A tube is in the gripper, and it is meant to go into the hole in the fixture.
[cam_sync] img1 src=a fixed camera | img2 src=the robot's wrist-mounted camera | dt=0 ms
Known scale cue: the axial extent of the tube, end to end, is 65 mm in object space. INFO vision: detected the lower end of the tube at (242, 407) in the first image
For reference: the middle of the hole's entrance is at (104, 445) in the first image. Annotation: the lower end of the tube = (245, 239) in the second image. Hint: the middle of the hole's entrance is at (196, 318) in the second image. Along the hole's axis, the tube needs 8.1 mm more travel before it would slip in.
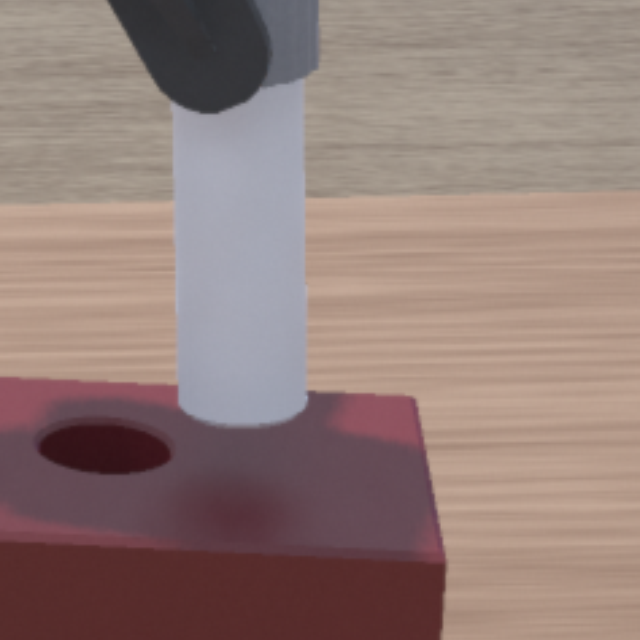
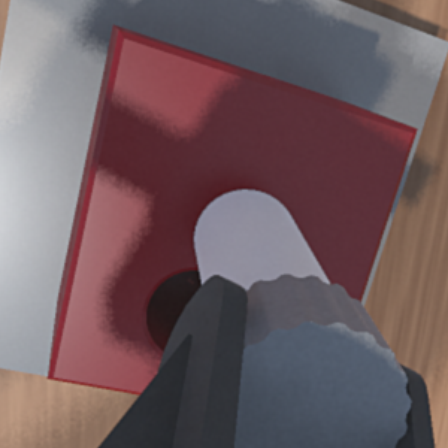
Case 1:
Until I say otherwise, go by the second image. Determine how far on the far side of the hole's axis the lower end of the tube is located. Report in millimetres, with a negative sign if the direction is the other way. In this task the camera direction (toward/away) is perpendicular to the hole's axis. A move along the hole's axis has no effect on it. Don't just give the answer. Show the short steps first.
The second image: leading end at (245, 239), hole at (196, 318)
The first image: leading end at (242, 407), hole at (104, 445)
Let g be the gap along the axis, d the offset away from the second image's camera, and s the offset to the right in the second image
s ≈ 14.1 mm
In the second image it looks -10.7 mm out along the axis: 0.34 g + 0.93 d - 0.12 s = -10.7
In the first image it looks 6.4 mm out along the axis: 0.91 g - 0.26 d - 0.31 s = 6.4
Solving: g = 8.2 mm, d = -12.7 mm
So: -12.7

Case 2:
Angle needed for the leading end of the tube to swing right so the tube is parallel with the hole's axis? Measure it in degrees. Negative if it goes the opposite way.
-4

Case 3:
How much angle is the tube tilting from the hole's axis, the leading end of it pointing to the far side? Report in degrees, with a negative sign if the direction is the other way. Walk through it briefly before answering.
If it were straight, the tube would be seen about 16° from end-on
It's seen about 18° from end-on
Its tail end leans 18 - 16 = 2° to the far side, so its leading end points to the near side
So: -2

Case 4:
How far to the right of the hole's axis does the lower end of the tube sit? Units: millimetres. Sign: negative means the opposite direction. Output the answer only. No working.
+14.1
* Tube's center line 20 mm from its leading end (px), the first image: (240, 271)
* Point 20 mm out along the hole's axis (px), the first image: (110, 313)
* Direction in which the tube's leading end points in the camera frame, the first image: [0.07, 0.96, 0.28]
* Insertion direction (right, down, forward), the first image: [0.01, 0.95, 0.32]
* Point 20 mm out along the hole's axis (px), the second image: (209, 357)
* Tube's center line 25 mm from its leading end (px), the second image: (264, 288)
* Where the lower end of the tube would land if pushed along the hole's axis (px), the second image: (238, 228)
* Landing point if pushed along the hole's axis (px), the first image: (239, 461)
